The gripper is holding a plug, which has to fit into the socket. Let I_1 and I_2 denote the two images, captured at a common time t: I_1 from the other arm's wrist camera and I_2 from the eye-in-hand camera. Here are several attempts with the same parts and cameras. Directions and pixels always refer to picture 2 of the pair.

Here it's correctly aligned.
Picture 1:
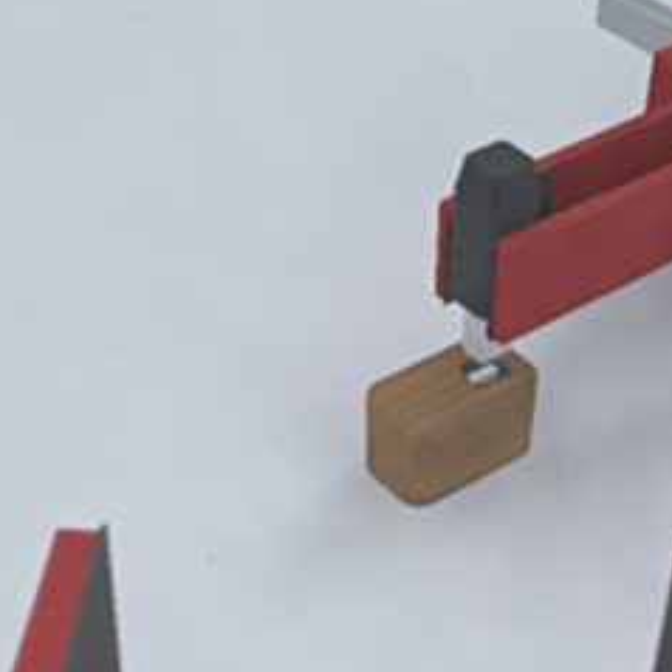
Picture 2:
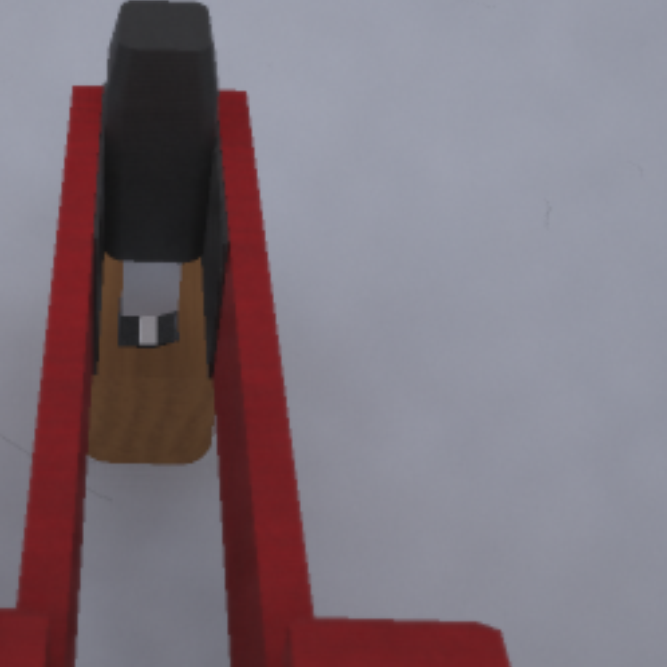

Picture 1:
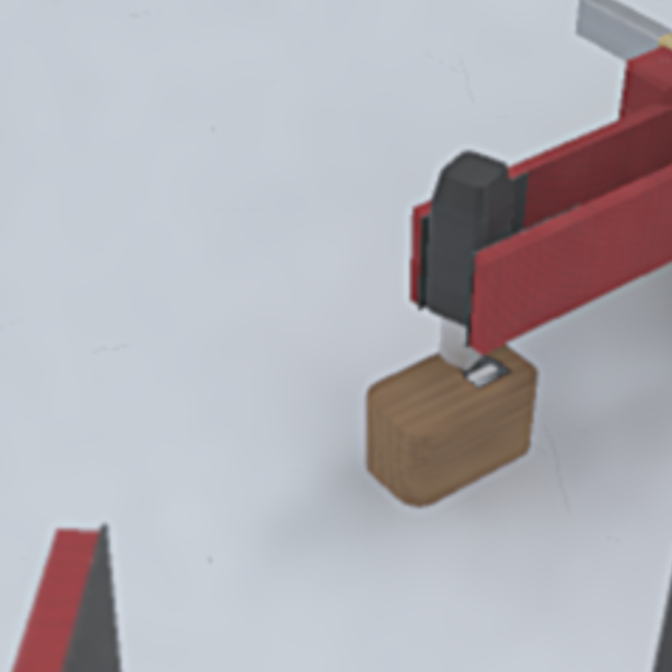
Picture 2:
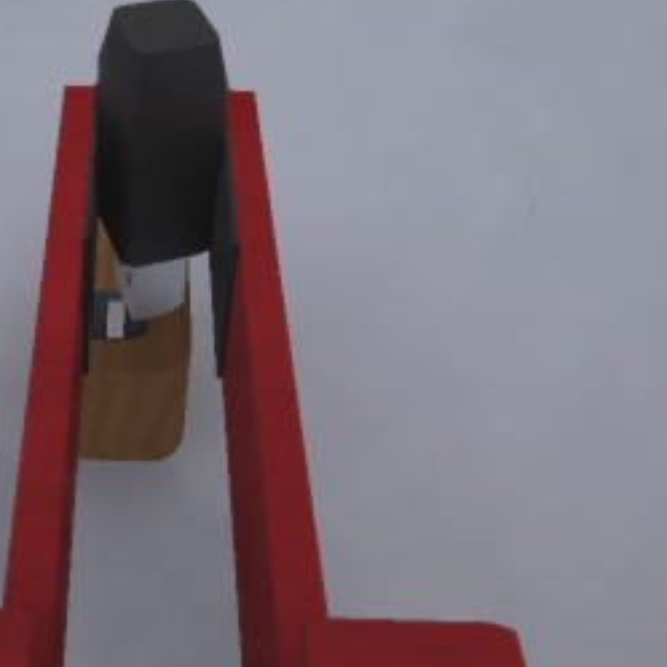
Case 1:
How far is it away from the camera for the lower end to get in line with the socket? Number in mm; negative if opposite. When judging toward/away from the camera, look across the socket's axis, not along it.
-2.0

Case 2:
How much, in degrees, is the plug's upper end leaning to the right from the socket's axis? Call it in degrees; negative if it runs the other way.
0

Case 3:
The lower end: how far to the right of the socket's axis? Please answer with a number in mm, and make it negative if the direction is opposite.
+4.4
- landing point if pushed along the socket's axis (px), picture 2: (149, 305)

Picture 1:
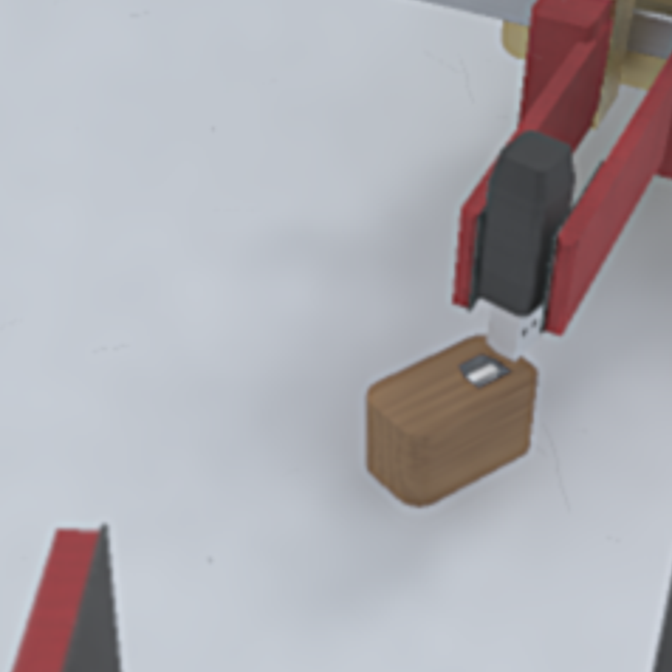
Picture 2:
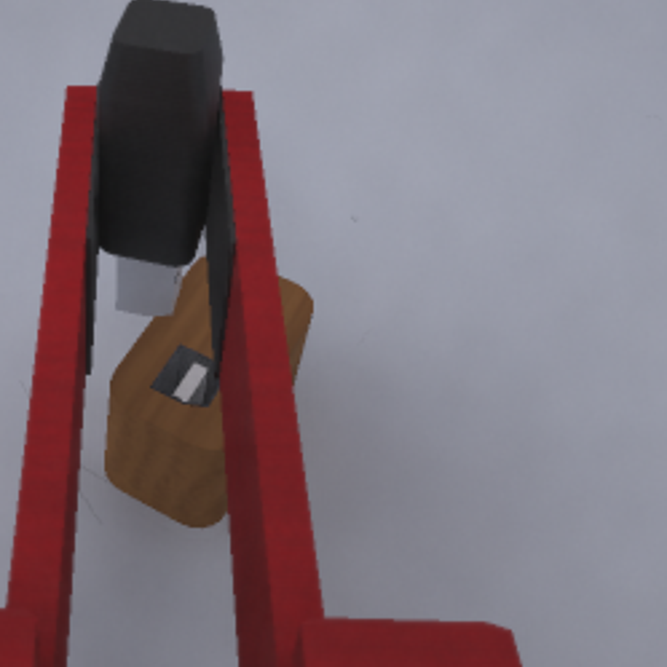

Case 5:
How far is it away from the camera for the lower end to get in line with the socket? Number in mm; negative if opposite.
-3.5

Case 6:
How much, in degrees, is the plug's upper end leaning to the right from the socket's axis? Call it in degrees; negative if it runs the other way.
-2

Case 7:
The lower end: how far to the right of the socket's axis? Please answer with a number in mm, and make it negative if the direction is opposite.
-7.0
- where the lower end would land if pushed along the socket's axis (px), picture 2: (144, 351)

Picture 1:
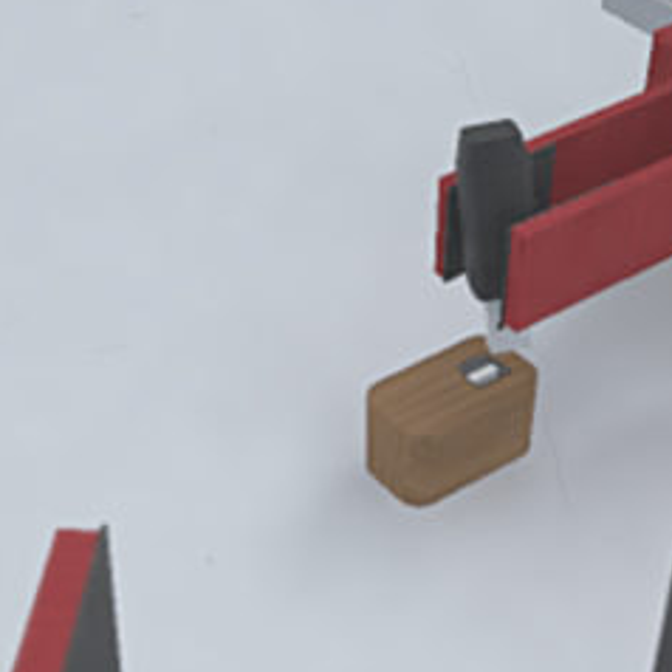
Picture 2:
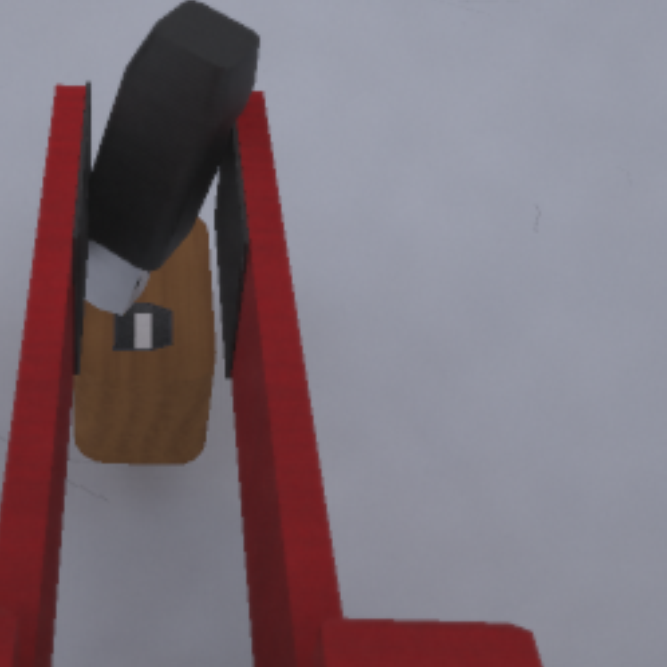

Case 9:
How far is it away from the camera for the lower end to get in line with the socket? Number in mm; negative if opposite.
+1.7

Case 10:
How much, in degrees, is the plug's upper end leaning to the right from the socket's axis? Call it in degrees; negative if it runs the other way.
+14

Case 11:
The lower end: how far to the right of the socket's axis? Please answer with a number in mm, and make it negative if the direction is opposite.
-4.8
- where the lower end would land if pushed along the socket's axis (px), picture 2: (108, 334)

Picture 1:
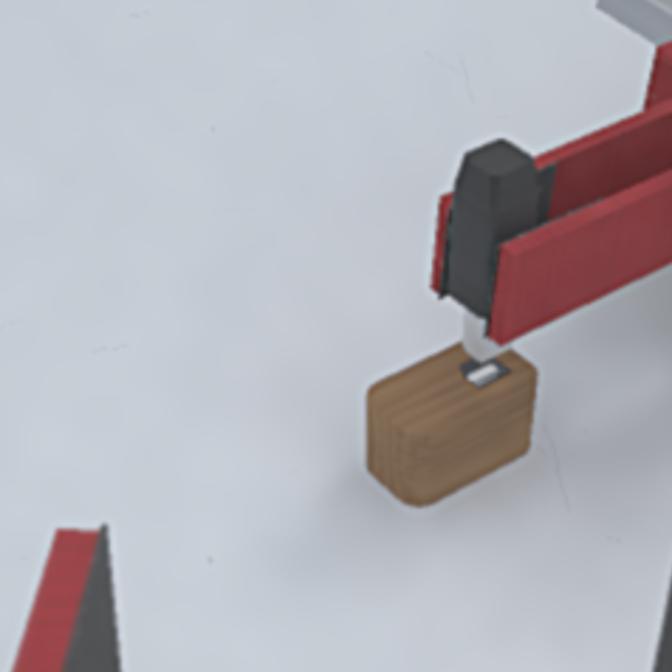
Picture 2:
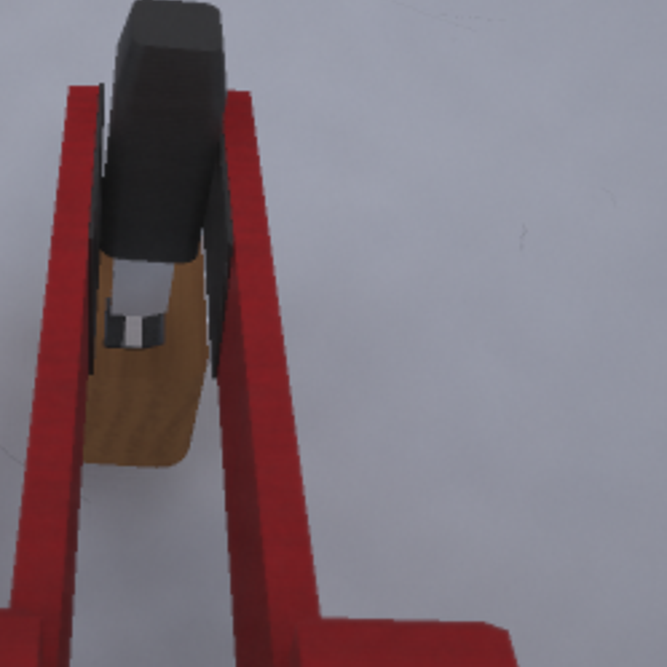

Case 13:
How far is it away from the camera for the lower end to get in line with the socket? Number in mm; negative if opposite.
0.0

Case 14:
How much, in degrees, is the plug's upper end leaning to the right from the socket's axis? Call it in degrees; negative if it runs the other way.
0

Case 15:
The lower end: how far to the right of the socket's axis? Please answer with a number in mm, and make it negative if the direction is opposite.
0.0
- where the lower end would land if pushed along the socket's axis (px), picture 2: (134, 324)

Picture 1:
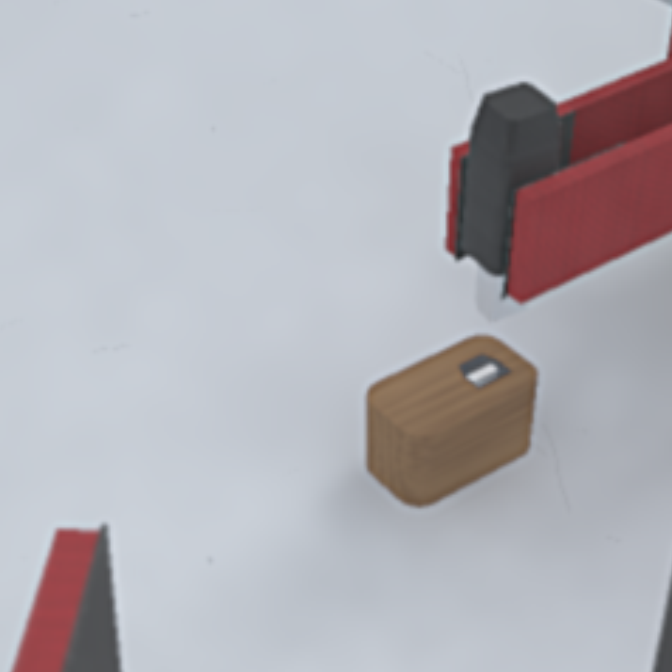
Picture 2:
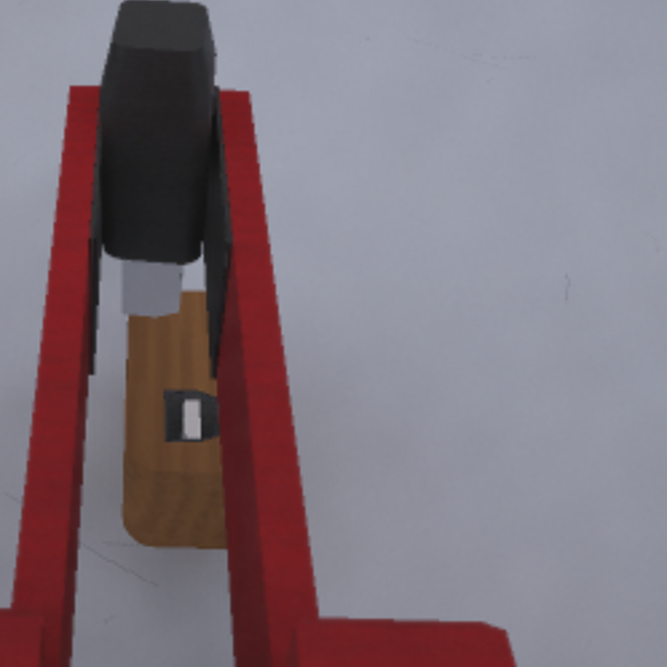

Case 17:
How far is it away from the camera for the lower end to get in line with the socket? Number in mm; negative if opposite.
-3.0

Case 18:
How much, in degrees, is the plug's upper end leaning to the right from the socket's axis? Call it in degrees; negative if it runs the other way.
-1

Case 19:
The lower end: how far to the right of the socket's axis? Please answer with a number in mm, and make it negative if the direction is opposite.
-6.7
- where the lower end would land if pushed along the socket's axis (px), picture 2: (147, 393)
